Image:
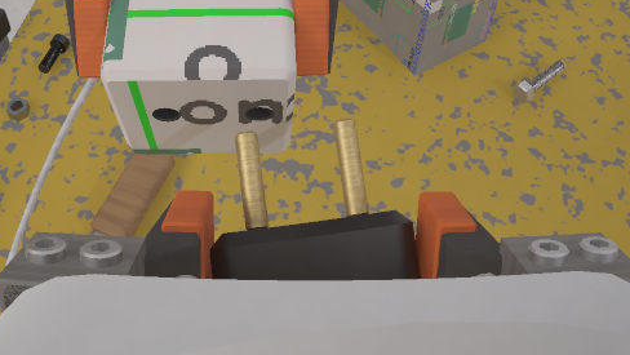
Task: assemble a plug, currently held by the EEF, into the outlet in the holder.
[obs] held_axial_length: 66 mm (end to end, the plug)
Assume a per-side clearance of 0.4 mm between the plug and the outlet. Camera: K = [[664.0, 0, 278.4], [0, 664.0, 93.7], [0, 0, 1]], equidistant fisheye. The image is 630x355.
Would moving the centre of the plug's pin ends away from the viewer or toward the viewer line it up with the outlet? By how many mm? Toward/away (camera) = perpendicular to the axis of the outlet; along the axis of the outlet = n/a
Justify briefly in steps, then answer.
Leading end at (294, 126), outlet at (212, 114)
Gap along the axis ≈ 5.8 mm
Pushed straight in, it lands at (293, 100)
Its miss has a component of 13.9 px toward the viewer
Scale that way ≈ 2.39 px/mm
Offset = 13.9 / 2.39 = 5.8 mm
So: away, 5.8 mm
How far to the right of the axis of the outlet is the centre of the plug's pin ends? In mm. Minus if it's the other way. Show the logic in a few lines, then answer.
Leading end at (294, 126), outlet at (212, 114)
Gap along the axis ≈ 5.8 mm
Pushed straight in, it lands at (293, 100)
Its miss has a component of 81.0 px to the right
Scale that way ≈ 5.03 px/mm
Offset = 81.0 / 5.03 = 16.1 mm
So: 16.1
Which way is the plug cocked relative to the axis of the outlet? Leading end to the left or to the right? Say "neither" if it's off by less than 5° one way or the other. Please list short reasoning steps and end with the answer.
Leading end at (294, 126)
20 mm back along its center line: (308, 230)
If it were straight, that would be at (298, 226)
The difference has a component of 12.4 px to the right
At about 5.46 px/mm, that's 12.4 / 5.46 = 2.3 mm
Its tail end leans asin(2.3 / 20) = 7° that way, so its leading end points to the left
So: left
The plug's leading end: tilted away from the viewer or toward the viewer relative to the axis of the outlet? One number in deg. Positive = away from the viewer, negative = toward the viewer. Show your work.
If it were straight, the plug would be seen about 63° from end-on
It's seen about 80° from end-on
Its tail end leans 80 - 63 = 17° away from the viewer, so its leading end points toward the viewer
So: -17
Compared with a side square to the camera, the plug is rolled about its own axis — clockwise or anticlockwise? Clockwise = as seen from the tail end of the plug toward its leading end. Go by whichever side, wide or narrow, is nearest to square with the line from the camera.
clockwise
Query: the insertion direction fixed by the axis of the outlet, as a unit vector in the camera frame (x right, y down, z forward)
[-0.03, -0.87, 0.49]
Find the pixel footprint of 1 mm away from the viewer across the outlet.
2.3
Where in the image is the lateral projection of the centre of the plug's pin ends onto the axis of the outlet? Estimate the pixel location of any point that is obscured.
(212, 140)
